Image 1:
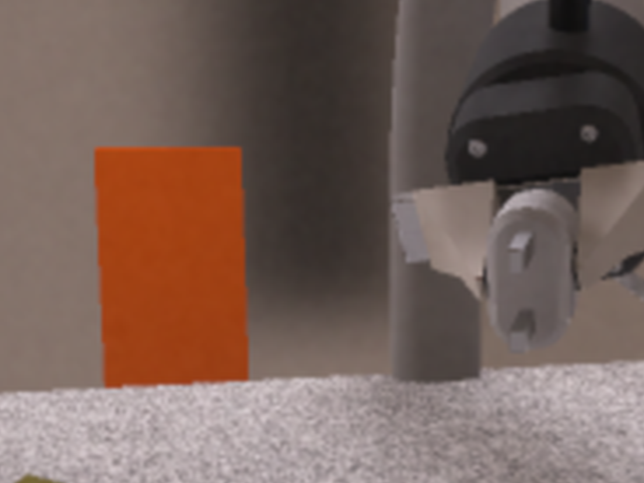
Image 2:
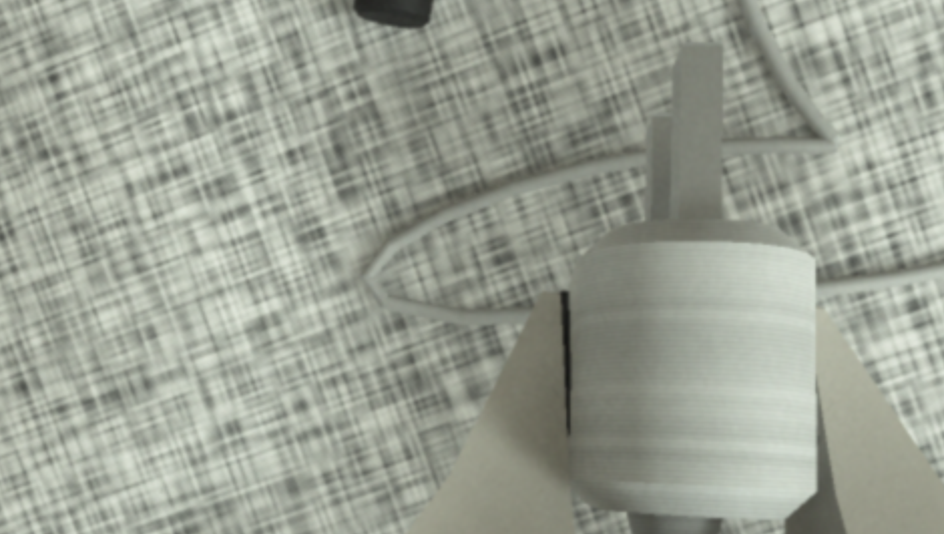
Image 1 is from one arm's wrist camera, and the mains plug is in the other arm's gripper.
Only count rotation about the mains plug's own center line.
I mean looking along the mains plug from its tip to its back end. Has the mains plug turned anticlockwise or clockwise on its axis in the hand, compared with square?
clockwise
